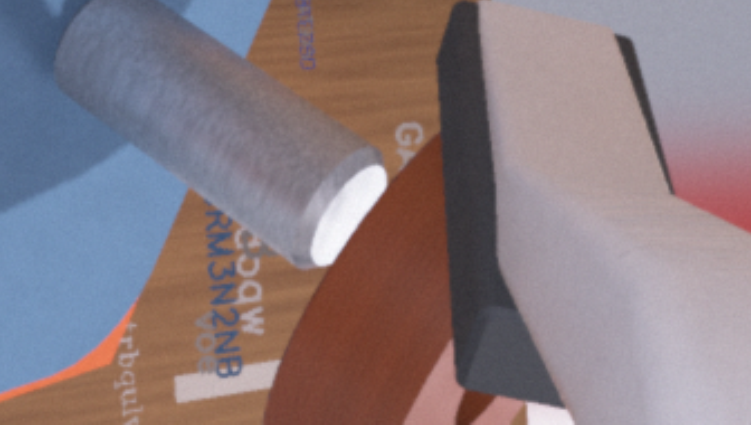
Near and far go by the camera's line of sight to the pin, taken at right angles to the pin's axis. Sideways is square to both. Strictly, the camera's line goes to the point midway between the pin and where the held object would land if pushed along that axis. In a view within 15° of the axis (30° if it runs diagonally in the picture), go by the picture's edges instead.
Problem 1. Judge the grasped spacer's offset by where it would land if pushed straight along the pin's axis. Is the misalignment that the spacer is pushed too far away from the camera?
No
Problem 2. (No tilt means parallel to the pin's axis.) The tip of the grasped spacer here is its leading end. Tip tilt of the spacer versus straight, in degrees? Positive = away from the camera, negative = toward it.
-3°
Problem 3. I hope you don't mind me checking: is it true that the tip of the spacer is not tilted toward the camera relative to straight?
No
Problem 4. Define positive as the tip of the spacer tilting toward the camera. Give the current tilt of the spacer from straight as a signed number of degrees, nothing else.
3
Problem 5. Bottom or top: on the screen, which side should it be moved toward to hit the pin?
top
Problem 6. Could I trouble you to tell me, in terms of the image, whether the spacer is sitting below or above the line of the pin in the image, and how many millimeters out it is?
Below, 1.8 mm
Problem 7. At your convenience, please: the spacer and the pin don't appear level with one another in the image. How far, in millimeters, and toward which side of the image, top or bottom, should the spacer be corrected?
Toward the top, 1.8 mm
